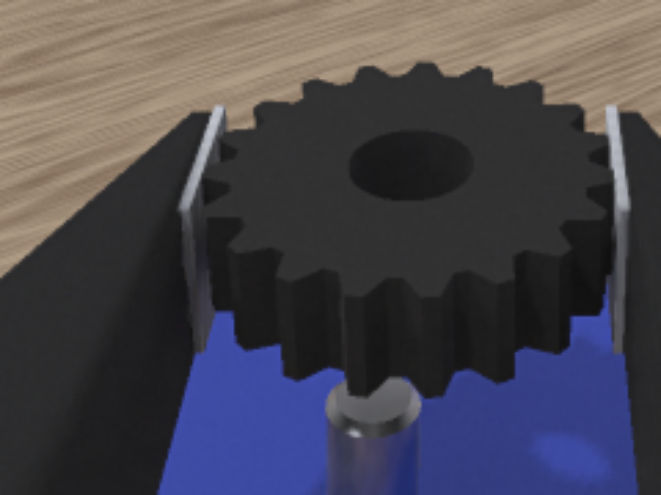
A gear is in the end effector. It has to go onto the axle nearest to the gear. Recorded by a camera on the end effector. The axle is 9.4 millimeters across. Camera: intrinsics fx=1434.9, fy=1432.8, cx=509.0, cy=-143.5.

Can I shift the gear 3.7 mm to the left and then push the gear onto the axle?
No. Tilt the gear's rear end 2° to the right, pivoting on its leading end. Then make that move, and push it straight on.

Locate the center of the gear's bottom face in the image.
x=413, y=255

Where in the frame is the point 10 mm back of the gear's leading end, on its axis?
x=411, y=166

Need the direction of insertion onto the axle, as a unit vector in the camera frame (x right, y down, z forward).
[-0.04, 0.94, 0.34]

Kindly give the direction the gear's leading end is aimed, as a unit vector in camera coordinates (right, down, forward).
[0.00, 0.93, 0.36]

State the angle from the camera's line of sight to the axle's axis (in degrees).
50°

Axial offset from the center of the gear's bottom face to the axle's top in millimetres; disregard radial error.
16.0 mm

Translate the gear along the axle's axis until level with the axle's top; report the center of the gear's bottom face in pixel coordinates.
x=411, y=392
